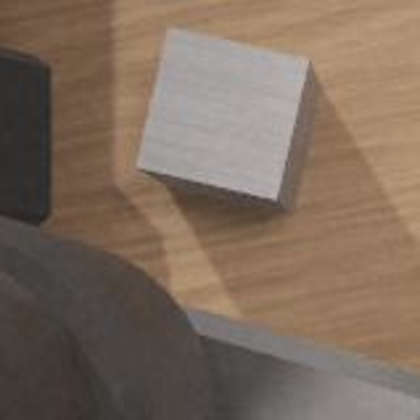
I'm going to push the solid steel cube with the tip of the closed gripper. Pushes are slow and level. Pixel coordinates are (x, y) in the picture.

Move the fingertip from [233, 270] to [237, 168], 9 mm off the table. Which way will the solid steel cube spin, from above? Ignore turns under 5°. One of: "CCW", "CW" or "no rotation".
no rotation
